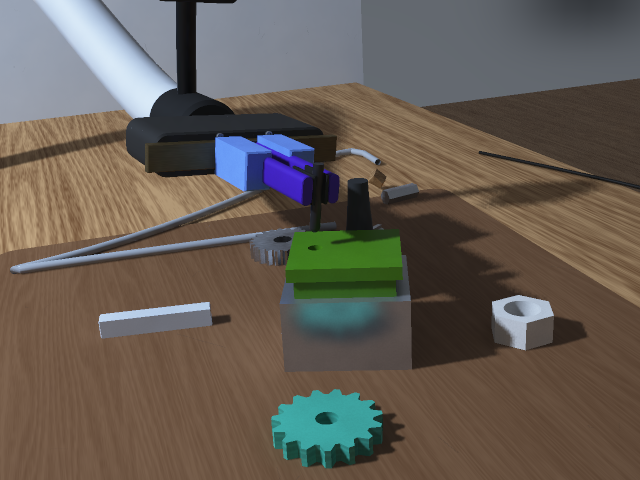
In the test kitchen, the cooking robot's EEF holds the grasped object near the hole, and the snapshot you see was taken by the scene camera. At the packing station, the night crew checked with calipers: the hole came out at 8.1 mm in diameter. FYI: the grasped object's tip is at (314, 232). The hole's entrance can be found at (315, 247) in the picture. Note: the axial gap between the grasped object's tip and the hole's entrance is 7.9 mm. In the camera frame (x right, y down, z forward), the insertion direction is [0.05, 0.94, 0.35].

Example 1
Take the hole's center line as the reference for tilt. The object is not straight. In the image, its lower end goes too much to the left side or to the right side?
left
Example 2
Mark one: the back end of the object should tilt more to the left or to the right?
left
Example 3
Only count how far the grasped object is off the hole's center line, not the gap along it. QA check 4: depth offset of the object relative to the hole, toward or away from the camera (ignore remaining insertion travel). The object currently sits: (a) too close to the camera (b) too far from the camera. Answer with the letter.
b
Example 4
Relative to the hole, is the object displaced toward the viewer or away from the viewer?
Away from the viewer
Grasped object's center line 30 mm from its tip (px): (317, 179)
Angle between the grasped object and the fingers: 90°
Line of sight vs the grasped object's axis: 73°
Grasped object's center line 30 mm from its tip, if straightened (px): (311, 180)
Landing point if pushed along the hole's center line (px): (315, 245)
